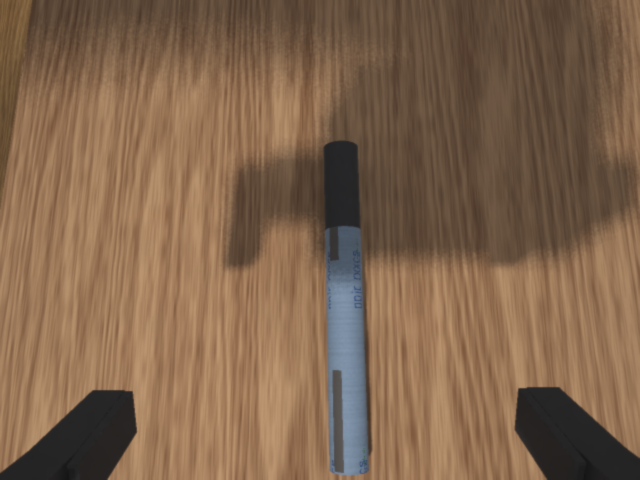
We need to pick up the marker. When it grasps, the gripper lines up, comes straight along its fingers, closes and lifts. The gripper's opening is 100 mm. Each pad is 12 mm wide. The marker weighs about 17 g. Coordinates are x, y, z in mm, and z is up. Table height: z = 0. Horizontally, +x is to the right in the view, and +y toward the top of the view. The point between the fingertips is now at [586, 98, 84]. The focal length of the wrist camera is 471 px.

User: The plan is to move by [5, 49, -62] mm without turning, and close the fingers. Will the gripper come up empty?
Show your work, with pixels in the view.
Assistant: Open fingertips: [216, 264] and [458, 262]
Their height above the table: 23 mm
Way in: clear.
Between the pads: nothing. They close 4 mm short of it.
Answer: Yes.

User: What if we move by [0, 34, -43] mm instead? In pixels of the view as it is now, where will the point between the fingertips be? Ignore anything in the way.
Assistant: [324, 297]

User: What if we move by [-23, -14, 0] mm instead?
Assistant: [234, 467]

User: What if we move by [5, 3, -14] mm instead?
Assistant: [341, 393]

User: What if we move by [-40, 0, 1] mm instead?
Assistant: [174, 410]
